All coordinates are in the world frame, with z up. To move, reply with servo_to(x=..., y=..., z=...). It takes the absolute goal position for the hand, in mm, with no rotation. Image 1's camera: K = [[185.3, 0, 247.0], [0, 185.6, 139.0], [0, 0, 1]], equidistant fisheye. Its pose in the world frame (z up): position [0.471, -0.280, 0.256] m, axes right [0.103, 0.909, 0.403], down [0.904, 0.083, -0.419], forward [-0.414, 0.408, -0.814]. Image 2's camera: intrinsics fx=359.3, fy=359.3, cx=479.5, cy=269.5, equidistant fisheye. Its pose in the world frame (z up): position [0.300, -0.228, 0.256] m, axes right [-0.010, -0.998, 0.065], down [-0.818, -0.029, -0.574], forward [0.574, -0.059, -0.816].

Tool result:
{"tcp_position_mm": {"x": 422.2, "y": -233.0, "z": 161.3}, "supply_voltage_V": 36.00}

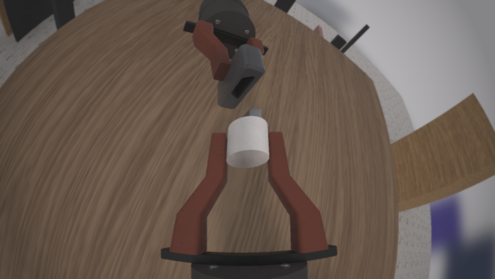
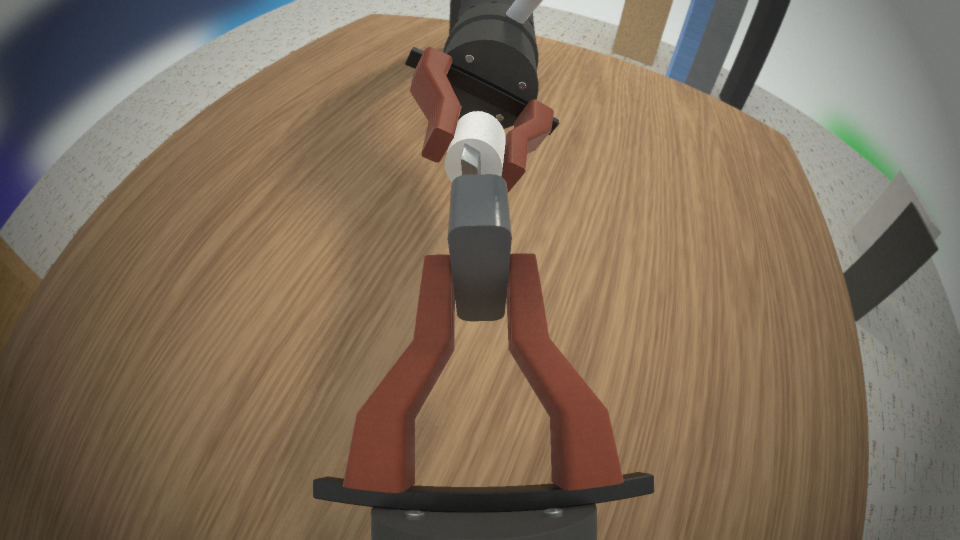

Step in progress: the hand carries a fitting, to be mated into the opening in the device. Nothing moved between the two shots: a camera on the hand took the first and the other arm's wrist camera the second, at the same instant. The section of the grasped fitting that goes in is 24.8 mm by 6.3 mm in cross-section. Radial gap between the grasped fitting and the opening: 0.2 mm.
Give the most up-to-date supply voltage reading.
36.00 V
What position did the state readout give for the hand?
{"x": 422.2, "y": -233.0, "z": 161.3}
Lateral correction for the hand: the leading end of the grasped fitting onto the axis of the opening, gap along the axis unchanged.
servo_to(x=422.3, y=-236.7, z=164.1)
